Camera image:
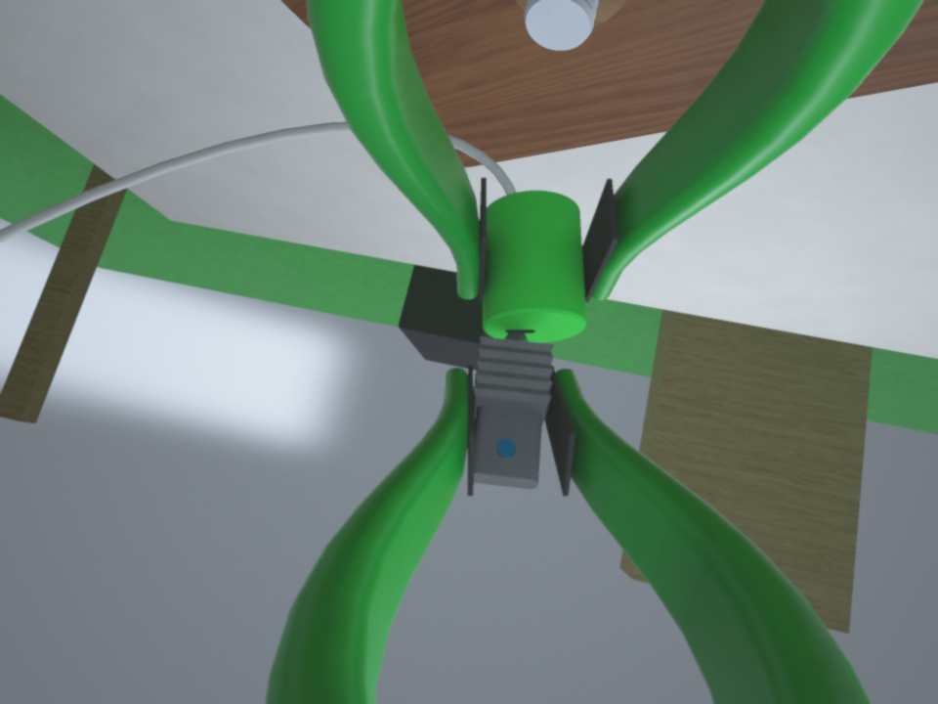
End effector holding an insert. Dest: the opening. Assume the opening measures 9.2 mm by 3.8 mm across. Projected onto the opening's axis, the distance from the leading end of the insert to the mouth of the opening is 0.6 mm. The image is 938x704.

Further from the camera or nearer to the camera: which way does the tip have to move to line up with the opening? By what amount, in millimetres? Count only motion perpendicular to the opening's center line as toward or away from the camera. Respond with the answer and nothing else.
0.9 mm nearer
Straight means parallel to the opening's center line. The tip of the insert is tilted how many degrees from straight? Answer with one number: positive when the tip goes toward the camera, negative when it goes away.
-15°
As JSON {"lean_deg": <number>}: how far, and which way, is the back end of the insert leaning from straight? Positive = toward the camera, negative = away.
{"lean_deg": 15}
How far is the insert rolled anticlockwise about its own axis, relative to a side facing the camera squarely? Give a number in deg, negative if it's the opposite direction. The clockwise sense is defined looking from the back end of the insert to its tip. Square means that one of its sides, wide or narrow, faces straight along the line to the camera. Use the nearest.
-1
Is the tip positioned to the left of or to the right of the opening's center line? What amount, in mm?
1.1 mm left
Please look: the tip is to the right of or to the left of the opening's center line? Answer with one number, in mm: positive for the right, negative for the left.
-1.1
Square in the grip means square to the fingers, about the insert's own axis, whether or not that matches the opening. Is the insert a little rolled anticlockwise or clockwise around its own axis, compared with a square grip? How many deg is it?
1° anticlockwise
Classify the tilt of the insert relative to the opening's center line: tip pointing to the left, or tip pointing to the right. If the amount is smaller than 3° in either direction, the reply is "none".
Right
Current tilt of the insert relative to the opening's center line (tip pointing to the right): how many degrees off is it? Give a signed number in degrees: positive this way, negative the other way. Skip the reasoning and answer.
5
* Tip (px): (516, 334)
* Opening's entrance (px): (520, 331)
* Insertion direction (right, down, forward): [0.00, -0.96, 0.27]
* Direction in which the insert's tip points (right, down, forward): [0.12, -0.86, 0.49]
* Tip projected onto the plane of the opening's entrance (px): (516, 332)
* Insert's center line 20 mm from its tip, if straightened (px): (518, 399)
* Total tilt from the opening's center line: 16°
